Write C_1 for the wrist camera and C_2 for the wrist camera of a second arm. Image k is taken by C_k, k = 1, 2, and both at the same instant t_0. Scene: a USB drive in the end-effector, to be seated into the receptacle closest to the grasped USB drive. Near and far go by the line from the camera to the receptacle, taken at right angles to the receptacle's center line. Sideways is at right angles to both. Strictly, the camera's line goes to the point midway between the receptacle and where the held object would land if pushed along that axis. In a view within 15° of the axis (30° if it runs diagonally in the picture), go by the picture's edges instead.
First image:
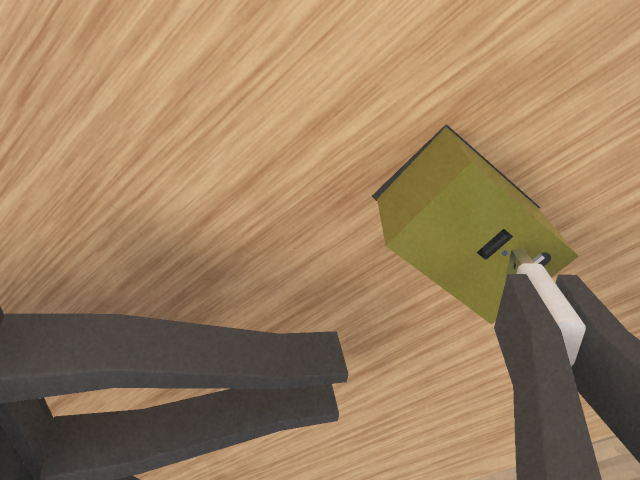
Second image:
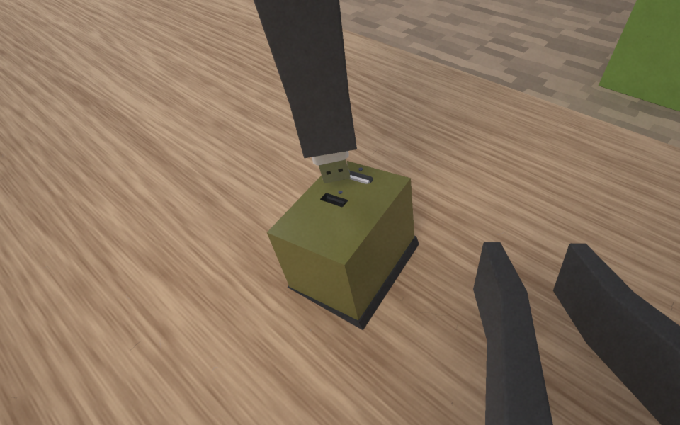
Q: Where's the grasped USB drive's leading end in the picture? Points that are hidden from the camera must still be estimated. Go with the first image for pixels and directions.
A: (514, 264)

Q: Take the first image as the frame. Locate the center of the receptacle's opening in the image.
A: (494, 244)

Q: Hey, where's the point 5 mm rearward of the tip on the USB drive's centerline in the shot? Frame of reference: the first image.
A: (519, 272)

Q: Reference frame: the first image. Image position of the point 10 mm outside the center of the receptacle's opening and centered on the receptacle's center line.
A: (503, 259)

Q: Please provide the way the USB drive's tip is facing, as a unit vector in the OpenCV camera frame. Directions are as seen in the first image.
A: [0.05, -0.46, 0.89]

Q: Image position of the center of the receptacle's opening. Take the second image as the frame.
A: (333, 199)

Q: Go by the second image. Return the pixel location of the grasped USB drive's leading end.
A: (336, 178)

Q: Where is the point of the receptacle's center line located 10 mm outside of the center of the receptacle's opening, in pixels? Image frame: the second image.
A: (329, 182)

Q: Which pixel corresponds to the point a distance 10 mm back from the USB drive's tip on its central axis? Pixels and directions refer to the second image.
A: (332, 160)

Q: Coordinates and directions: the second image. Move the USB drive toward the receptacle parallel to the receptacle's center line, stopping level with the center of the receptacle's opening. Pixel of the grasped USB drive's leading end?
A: (339, 191)

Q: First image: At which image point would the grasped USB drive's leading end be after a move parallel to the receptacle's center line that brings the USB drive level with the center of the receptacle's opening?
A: (507, 252)

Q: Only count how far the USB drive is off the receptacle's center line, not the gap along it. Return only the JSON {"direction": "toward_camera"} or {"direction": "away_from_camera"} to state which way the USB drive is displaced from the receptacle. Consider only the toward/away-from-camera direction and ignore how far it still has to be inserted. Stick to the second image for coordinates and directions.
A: {"direction": "away_from_camera"}

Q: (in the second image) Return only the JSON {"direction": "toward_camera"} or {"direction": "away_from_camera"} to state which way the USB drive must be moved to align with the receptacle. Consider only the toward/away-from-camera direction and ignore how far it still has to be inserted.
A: {"direction": "toward_camera"}

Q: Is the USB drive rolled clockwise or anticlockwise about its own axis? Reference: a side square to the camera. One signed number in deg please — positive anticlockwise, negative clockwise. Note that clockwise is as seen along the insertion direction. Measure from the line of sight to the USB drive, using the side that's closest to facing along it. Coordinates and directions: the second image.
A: -6

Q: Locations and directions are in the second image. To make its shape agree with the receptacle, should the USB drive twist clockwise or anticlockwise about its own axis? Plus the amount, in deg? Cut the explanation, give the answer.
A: clockwise, 38°

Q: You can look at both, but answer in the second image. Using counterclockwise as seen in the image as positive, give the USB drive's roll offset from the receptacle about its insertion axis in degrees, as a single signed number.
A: 38

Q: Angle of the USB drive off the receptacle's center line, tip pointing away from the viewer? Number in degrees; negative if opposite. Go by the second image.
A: 1
